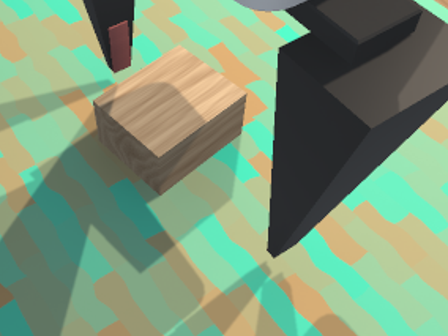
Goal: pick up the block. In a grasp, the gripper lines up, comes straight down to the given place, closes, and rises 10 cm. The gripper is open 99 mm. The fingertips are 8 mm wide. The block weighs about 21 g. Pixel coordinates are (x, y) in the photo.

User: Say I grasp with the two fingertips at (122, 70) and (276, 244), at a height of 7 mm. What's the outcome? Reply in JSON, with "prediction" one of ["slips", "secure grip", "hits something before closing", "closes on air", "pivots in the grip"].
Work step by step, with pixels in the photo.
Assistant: Way in: clear.
The fingers overlap it by 16 mm from their tips.
Width at the pads: 35 mm
Once gripped, the pads press on it head-on.
Weight: about 21 g
Center of mass: (170, 117), 1 mm horizontally from the middle of where it's gripped
The pads can hold that.
Answer: {"prediction": "secure grip"}
